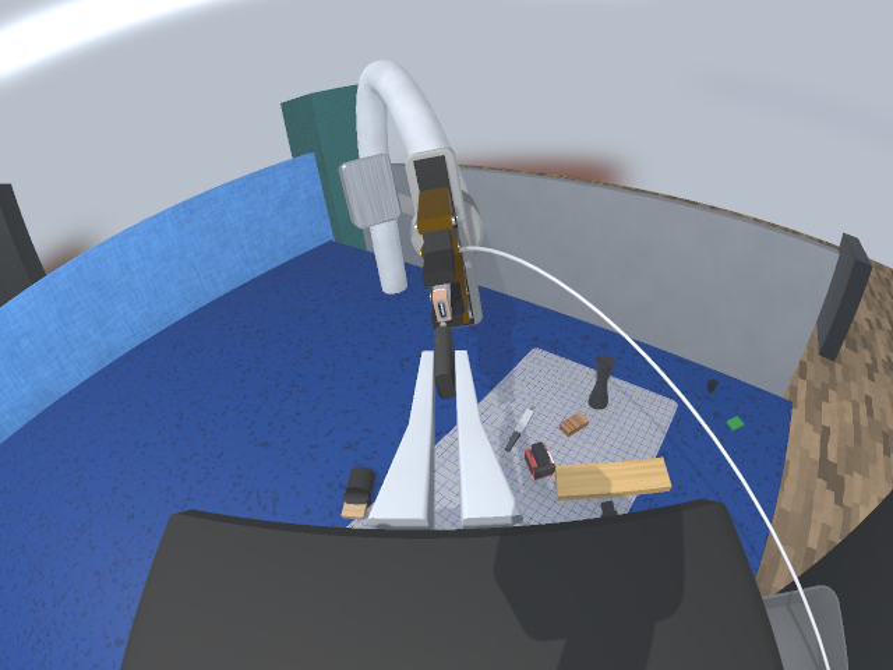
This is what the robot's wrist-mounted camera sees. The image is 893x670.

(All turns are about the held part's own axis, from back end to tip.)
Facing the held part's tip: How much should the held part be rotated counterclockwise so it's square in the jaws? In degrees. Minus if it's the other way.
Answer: +9
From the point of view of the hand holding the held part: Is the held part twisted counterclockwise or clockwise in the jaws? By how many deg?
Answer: Counterclockwise, 9 degrees
